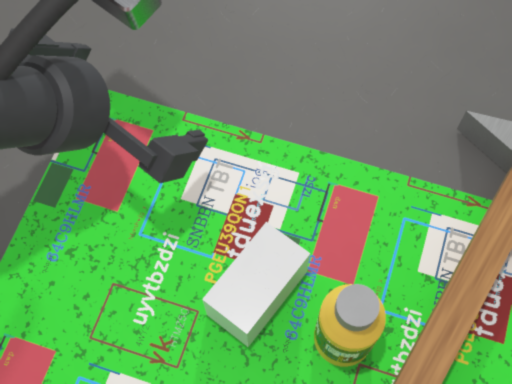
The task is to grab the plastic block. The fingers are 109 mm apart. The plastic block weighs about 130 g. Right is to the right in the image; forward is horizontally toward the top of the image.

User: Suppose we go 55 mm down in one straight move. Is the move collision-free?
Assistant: Yes.
